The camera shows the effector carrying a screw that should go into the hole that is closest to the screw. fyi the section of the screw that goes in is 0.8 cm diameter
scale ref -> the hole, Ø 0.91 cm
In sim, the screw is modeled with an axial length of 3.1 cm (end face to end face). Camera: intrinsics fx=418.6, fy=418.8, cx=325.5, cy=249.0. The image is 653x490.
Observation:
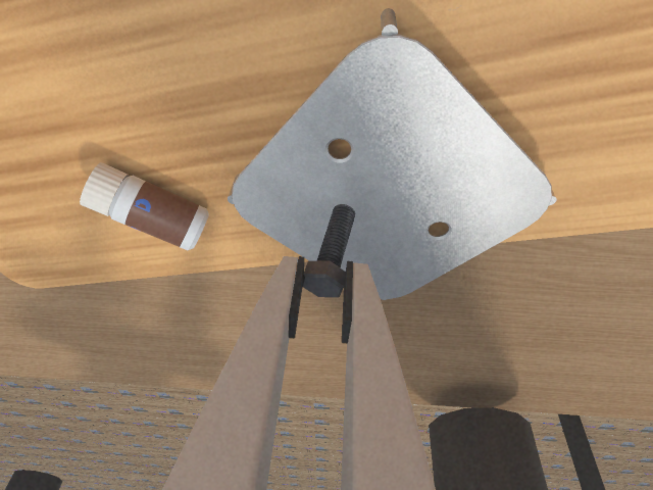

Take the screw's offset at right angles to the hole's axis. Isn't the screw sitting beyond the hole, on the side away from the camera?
Yes
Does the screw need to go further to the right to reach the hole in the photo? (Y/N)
N
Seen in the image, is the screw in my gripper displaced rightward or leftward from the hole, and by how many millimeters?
Rightward, 3.4 mm
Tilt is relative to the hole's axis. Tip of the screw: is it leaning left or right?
Right.
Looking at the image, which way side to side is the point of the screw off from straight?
Right
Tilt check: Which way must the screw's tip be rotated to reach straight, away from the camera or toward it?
The tip must be rotated 9° away from the camera.
